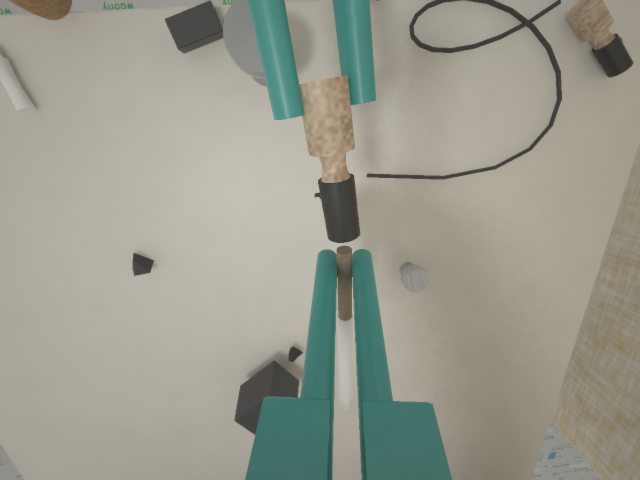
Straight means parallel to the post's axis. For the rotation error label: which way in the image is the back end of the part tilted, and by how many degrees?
Left, 7°
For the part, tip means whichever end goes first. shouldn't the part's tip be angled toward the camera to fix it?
no
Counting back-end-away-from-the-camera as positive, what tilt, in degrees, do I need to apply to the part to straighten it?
-5 degrees
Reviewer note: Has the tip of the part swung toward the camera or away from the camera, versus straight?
The tip has swung 5° toward the camera.
